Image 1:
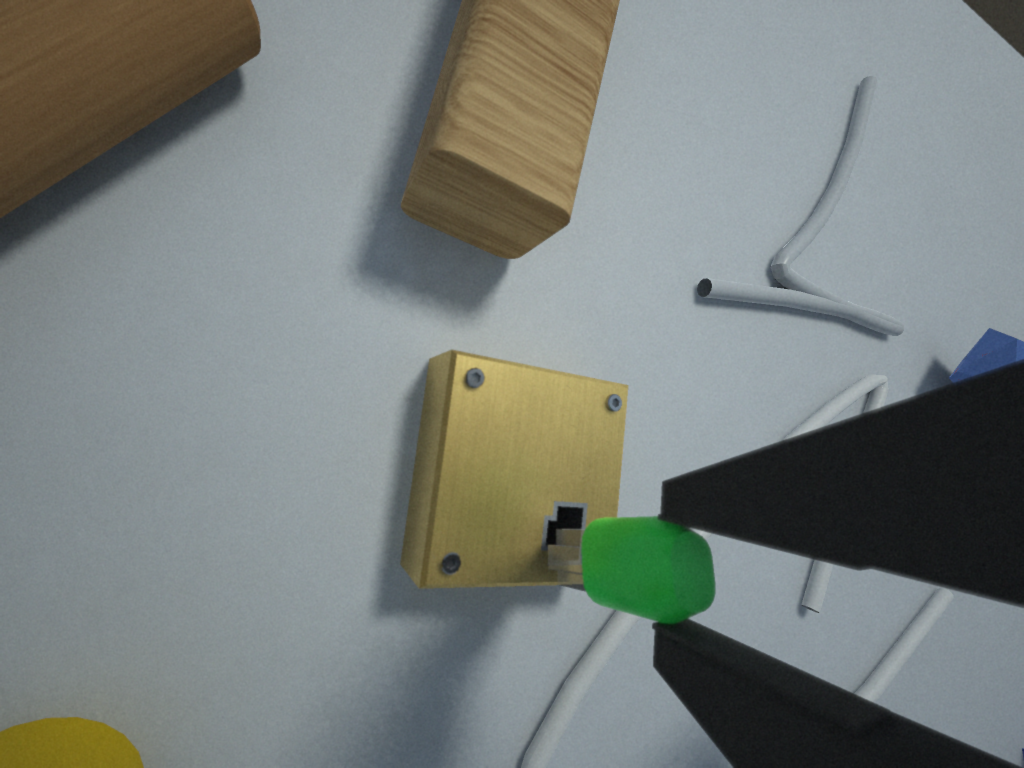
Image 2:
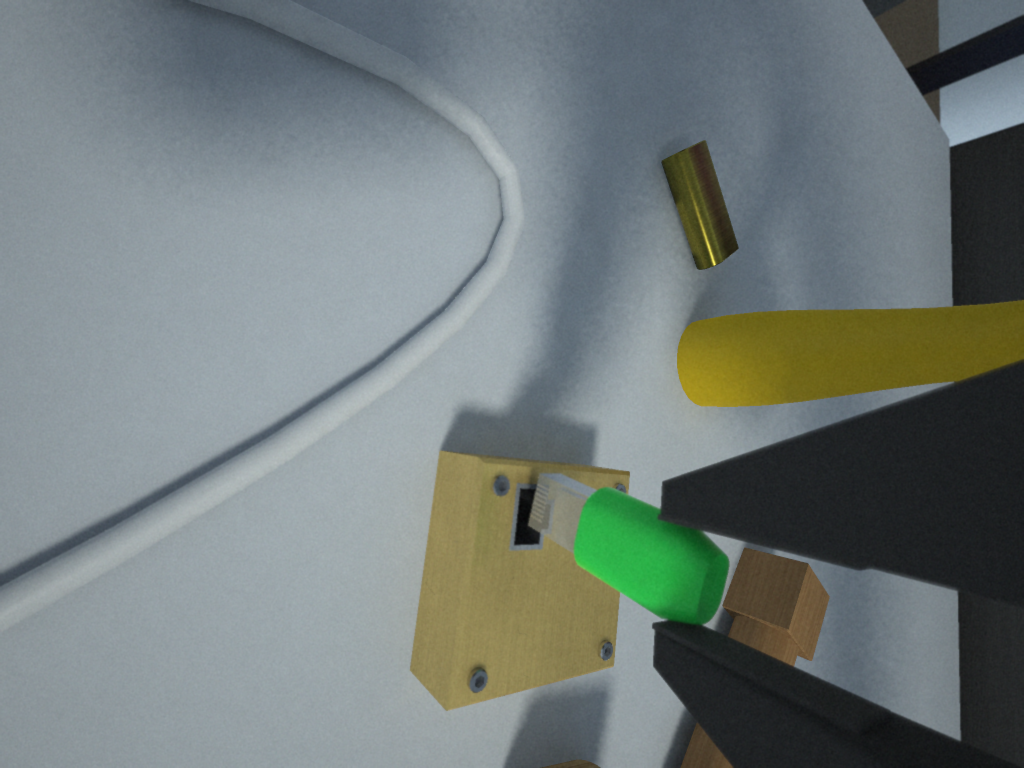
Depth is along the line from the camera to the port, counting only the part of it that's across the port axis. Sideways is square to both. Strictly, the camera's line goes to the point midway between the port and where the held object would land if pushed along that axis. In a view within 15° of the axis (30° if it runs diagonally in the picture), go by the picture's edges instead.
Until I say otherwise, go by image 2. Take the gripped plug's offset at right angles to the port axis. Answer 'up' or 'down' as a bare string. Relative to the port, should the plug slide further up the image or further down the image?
down
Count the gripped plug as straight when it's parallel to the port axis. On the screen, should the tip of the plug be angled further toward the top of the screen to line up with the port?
No
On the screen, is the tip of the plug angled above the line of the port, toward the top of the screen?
Yes
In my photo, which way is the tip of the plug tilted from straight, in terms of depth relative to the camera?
Toward the camera
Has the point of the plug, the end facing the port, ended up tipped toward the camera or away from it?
Toward the camera
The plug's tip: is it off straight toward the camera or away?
Toward, by 7°.
